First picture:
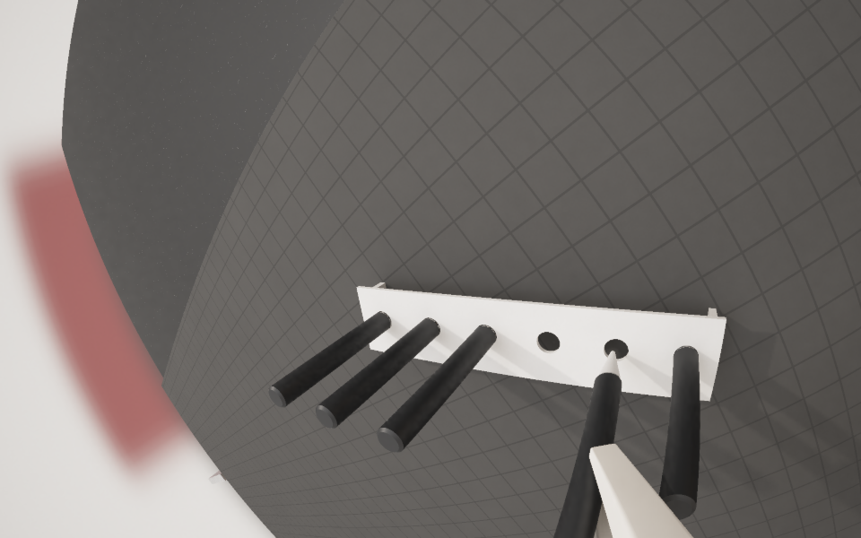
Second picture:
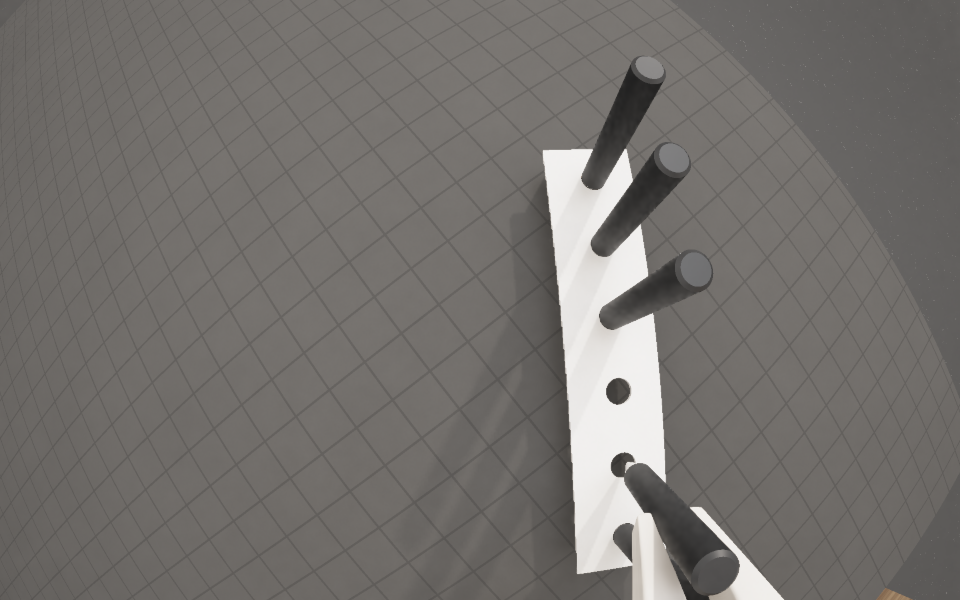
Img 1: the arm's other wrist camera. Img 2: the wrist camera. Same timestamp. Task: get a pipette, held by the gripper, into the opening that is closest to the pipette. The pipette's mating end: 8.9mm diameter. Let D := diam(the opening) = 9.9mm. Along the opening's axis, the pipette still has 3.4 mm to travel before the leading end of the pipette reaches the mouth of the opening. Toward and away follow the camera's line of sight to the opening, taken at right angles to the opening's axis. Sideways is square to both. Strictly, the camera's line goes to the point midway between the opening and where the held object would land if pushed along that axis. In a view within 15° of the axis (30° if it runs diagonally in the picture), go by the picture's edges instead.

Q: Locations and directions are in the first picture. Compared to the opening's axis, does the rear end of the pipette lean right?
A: Yes

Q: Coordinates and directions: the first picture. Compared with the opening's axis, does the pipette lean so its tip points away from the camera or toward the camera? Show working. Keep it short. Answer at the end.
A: If it were straight, the pipette would be seen about 32° from end-on
It's seen about 38° from end-on
Its rear end leans 38 - 32 = 6° away from the camera, so its tip points toward the camera
So: Toward

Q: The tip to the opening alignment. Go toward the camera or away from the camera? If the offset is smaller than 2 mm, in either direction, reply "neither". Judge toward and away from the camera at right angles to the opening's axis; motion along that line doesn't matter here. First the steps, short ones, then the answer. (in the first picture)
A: The first picture: tip at (612, 352), opening at (616, 350)
The second picture: tip at (628, 464), opening at (623, 465)
Let g be the gap along the axis, d the offset away from the first picture's camera, and s the offset to the right in the first picture
s ≈ -0.9 mm
In the first picture it looks 1.2 mm out along the axis: 0.52 g + 0.85 d = 1.2
In the second picture it looks 1.3 mm out along the axis: 0.34 g - 0.85 d + 0.4 s = 1.3
Solving: g = 3.3 mm, d = -0.6 mm
So: neither
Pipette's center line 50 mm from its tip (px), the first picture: (593, 458)
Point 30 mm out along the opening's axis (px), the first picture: (602, 397)
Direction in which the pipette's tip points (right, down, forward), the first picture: [0.43, -0.46, 0.78]
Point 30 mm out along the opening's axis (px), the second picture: (652, 481)
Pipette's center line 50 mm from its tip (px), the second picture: (665, 511)
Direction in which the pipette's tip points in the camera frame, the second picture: [0.11, 0.09, 0.99]
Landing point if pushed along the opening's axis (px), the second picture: (625, 463)
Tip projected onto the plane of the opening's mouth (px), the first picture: (614, 348)
